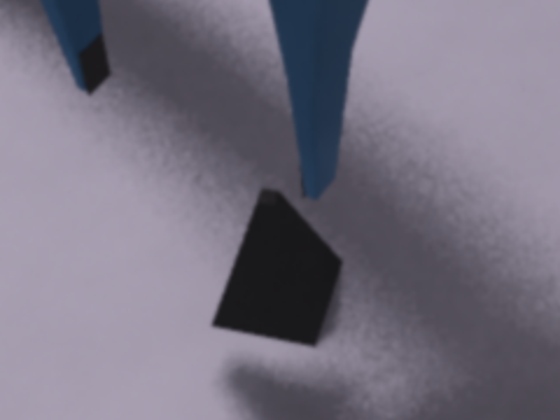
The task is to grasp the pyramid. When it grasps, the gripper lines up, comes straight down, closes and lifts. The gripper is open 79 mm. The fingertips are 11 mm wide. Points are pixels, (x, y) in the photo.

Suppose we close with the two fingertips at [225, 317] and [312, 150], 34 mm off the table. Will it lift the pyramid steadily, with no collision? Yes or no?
Yes
